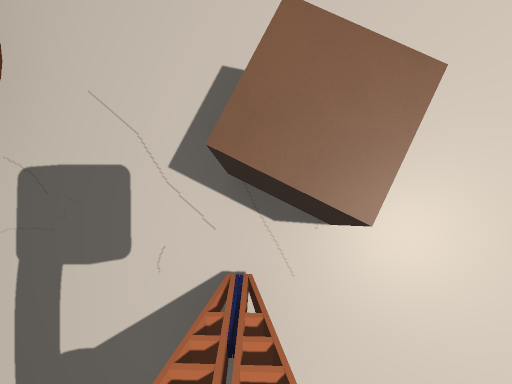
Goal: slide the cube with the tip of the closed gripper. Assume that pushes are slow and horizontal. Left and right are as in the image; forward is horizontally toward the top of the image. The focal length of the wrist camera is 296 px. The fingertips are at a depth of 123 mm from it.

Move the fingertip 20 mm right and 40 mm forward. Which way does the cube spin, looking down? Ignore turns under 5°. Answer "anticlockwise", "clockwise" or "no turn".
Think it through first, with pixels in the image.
The push goes from (240, 280) to (287, 183).
In the image, it goes mostly up.
The center of mass is at (312, 131). Projected to the push's height, it's at (304, 146).
The push's line passes through the center of mass.
Pushing up, through the center of mass, slides it with almost no turn.
Answer: no turn
